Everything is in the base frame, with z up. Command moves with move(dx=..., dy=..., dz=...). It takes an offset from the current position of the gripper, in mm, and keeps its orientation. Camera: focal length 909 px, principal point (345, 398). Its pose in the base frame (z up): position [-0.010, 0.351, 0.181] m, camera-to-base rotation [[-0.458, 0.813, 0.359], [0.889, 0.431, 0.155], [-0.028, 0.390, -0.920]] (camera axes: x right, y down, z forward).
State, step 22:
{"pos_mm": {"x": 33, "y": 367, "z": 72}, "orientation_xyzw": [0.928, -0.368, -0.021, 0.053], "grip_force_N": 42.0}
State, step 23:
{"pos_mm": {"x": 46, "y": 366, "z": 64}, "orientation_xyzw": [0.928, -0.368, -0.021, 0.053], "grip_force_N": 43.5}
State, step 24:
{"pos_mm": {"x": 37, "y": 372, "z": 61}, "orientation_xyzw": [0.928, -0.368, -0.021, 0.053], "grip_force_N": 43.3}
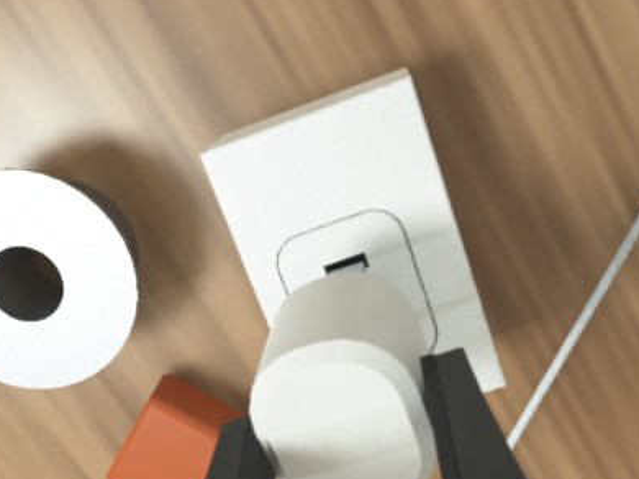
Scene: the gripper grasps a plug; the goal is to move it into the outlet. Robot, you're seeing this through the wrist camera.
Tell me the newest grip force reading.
43.3 N

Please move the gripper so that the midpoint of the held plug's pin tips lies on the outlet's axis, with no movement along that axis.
move(dx=0, dy=0, dz=0)

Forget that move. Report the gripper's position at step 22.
{"x": 33, "y": 367, "z": 72}
